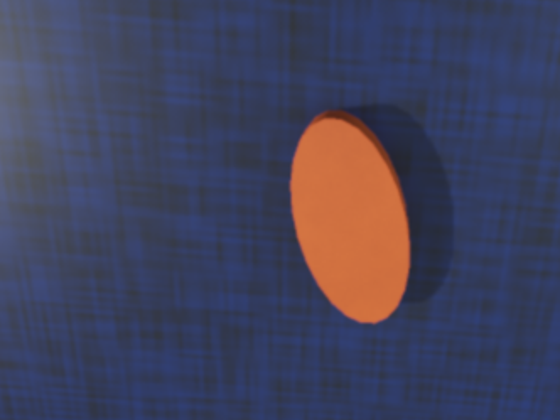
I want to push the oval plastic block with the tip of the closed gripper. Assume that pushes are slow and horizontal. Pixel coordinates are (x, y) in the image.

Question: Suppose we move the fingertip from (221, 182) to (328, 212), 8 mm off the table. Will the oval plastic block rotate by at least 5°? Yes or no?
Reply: No
